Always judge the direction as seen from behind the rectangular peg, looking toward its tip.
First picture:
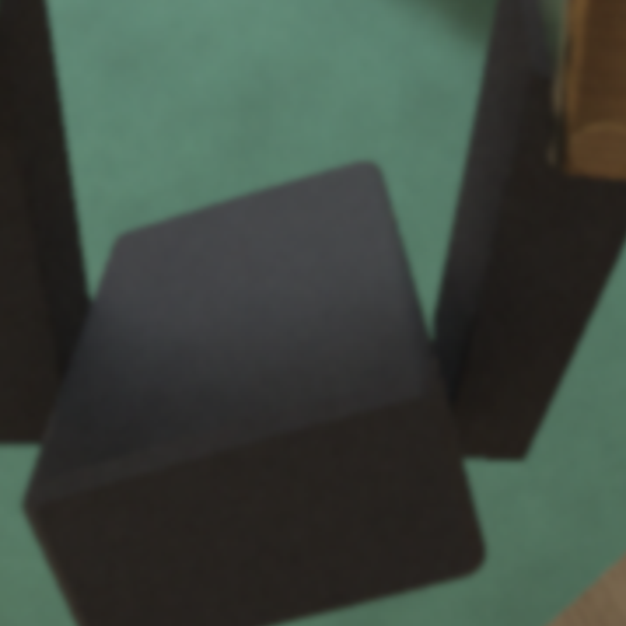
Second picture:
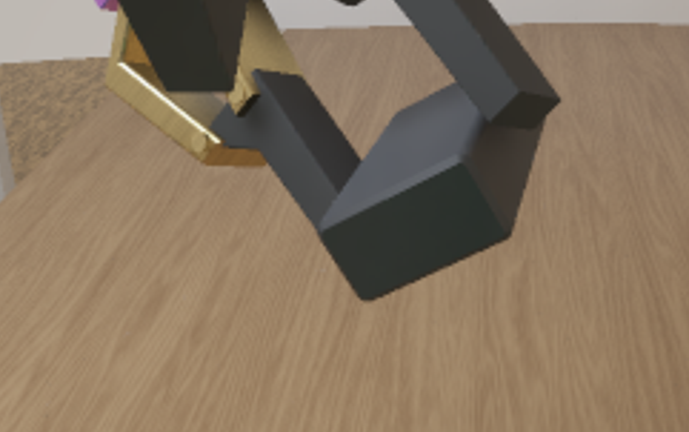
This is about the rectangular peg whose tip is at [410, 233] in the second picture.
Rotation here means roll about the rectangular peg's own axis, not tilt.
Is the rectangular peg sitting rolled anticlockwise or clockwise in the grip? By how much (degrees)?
Anticlockwise, 19 degrees
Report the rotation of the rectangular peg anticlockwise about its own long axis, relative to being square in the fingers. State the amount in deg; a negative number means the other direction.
19
